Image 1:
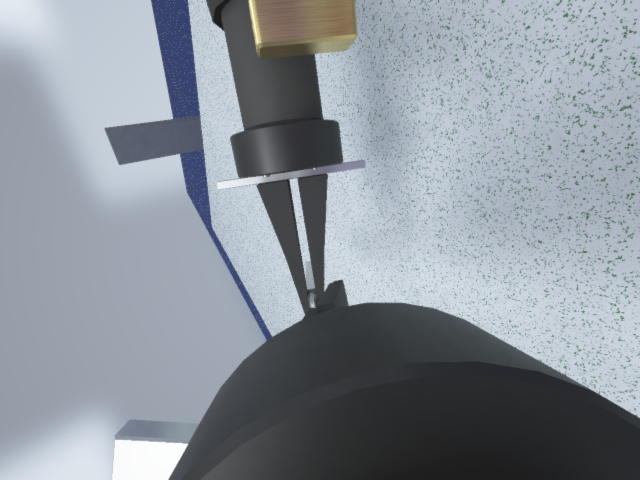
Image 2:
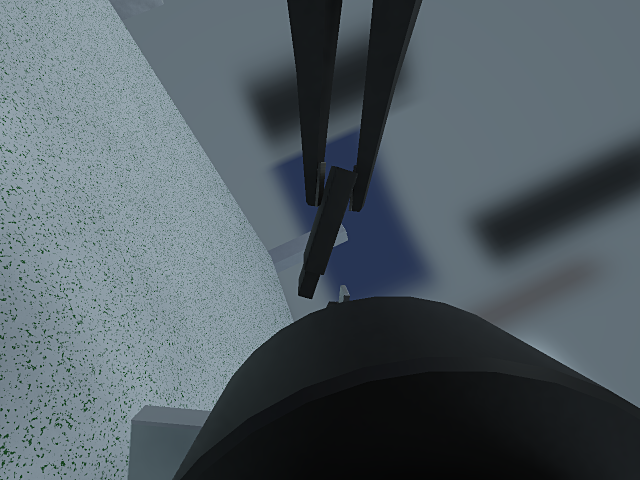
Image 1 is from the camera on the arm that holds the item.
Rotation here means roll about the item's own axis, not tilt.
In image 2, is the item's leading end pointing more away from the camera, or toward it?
away
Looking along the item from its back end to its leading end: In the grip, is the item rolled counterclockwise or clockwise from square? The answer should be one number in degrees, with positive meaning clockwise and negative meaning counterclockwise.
-18
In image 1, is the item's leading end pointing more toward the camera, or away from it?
away
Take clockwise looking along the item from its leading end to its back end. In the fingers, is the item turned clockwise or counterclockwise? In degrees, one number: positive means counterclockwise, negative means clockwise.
-18
